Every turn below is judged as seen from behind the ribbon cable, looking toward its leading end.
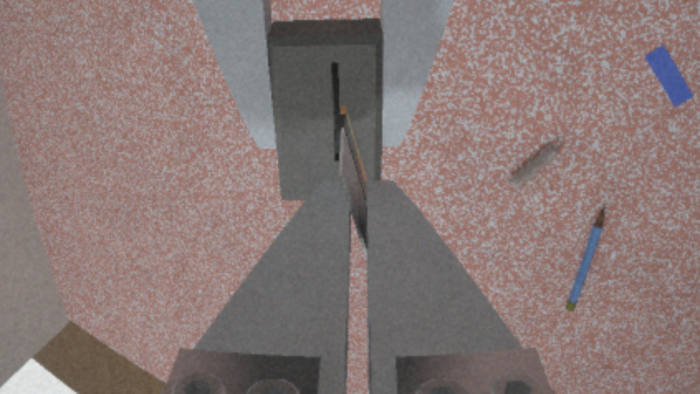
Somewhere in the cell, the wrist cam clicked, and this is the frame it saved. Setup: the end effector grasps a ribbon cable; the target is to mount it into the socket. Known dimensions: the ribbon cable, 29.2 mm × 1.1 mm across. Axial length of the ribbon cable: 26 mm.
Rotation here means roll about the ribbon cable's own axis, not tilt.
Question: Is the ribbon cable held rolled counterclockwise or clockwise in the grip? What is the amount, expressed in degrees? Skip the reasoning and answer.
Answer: counterclockwise, 13°

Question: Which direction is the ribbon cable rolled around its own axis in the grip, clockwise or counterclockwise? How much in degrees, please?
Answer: counterclockwise, 13°
